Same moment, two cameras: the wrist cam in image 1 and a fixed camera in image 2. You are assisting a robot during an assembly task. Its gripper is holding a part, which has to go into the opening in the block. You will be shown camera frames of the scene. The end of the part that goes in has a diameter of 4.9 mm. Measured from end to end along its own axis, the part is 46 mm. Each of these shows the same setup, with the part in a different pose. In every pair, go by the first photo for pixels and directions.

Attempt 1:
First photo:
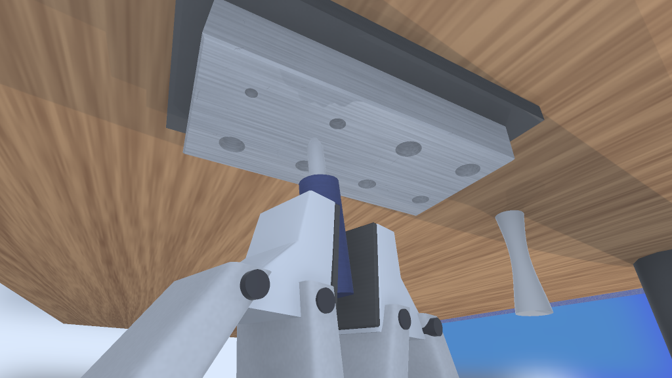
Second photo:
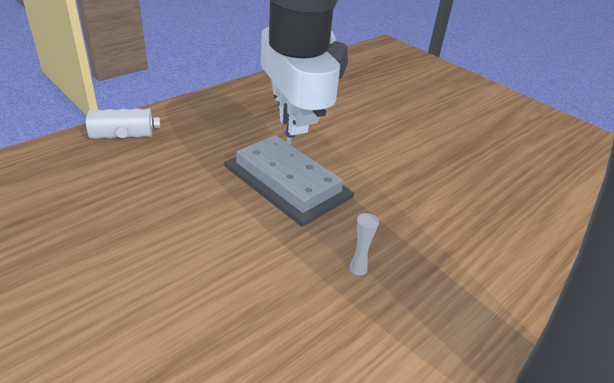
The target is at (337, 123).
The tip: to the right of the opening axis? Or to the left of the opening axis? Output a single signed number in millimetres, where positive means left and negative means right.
7
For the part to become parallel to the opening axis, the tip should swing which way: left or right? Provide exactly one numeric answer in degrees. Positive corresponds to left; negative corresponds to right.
-8.8
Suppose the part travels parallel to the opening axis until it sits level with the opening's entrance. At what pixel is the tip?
(316, 115)

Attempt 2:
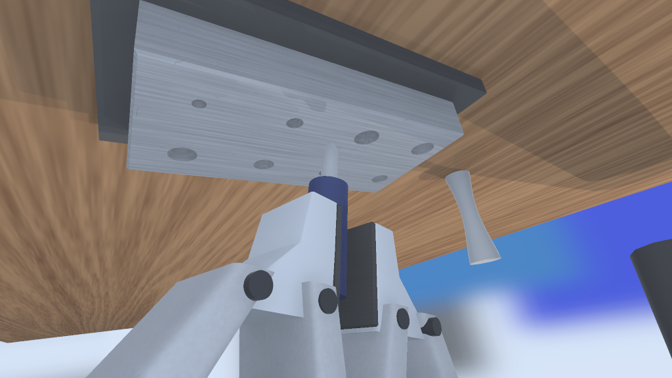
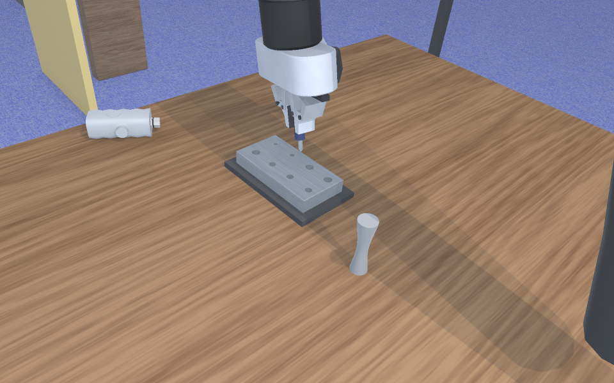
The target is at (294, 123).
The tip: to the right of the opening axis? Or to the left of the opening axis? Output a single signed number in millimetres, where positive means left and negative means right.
-10
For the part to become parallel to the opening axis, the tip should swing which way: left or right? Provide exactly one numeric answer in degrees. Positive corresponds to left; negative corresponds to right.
10.5
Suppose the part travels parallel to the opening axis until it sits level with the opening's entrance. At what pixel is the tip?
(326, 120)

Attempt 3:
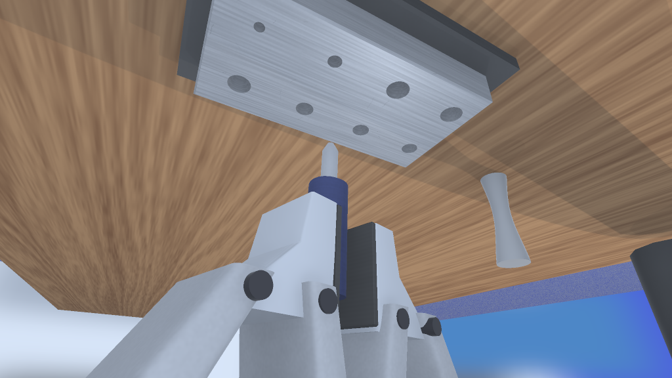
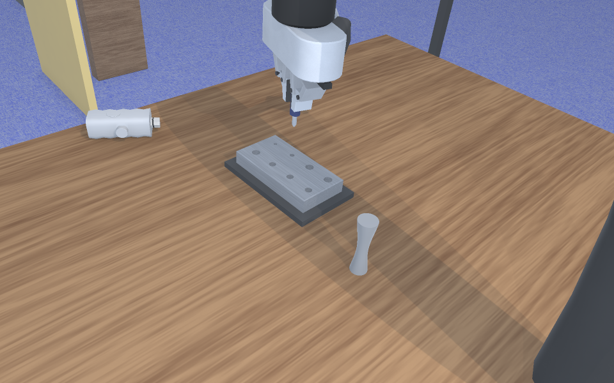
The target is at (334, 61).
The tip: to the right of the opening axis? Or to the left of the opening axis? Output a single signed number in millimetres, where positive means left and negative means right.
0
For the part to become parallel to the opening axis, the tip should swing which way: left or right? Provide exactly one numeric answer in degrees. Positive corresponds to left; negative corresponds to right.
0.0
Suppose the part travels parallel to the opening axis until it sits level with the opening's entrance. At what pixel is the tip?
(334, 61)

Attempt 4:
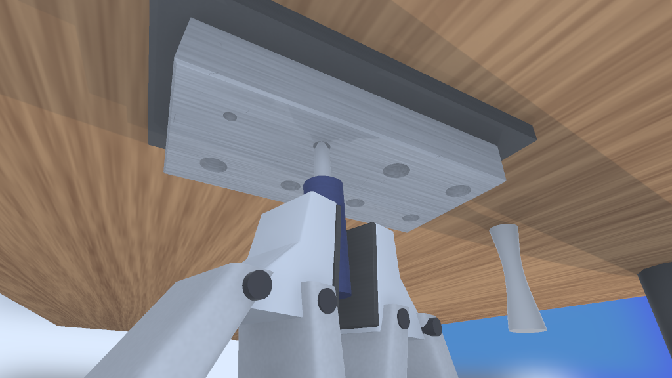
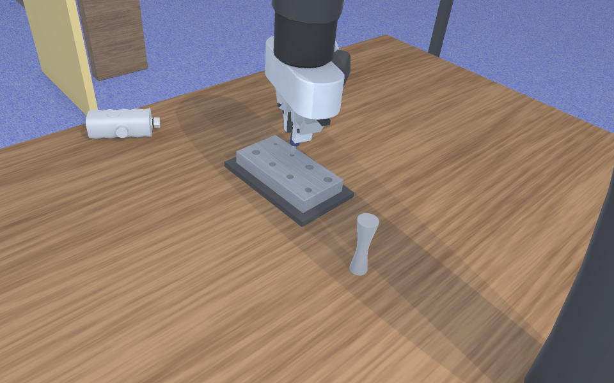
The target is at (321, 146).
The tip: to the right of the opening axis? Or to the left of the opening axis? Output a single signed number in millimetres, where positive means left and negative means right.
0
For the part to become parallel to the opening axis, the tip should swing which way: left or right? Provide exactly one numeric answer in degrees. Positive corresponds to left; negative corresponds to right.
-5.2
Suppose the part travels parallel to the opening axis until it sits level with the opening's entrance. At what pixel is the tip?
(321, 142)

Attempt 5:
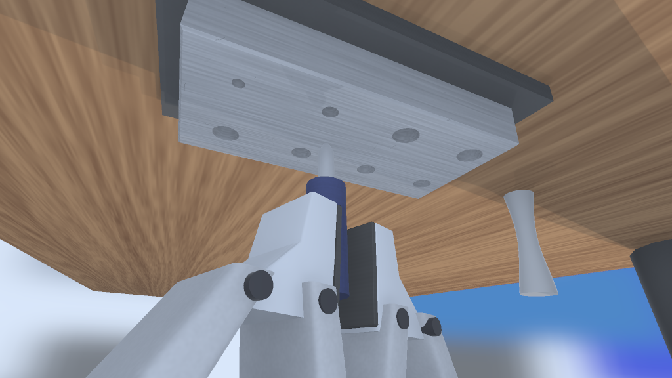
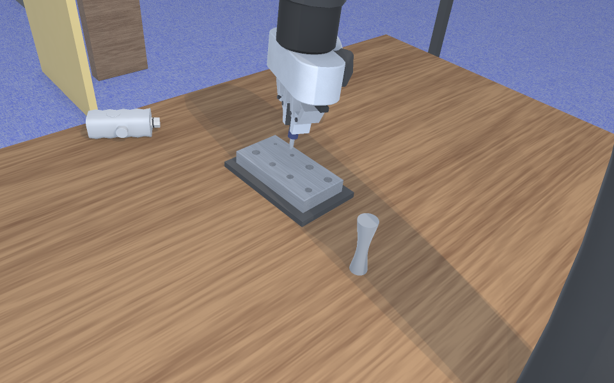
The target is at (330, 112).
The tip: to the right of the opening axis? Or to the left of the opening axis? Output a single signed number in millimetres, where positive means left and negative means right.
1
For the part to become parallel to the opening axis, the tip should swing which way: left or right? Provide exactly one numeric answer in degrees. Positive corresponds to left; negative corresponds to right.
-3.0
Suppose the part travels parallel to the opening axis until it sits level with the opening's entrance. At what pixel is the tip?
(327, 118)

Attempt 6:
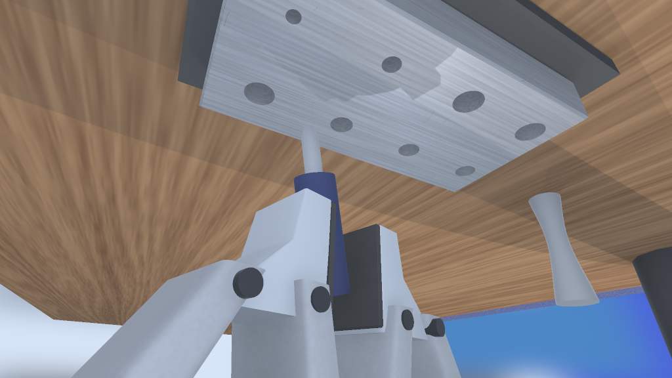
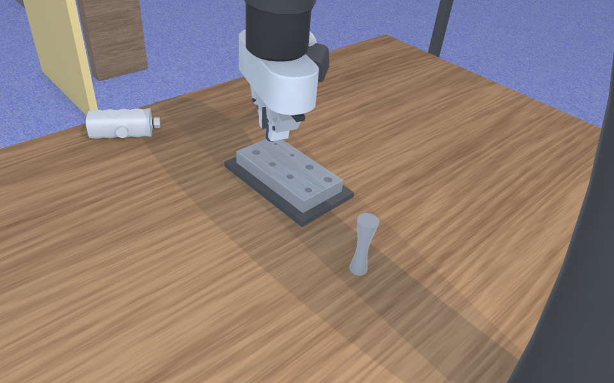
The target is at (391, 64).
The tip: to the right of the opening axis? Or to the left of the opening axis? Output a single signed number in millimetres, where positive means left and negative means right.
23
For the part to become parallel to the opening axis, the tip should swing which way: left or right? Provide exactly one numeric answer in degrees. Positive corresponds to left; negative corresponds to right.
-8.8
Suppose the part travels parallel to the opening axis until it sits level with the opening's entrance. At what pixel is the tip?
(311, 94)
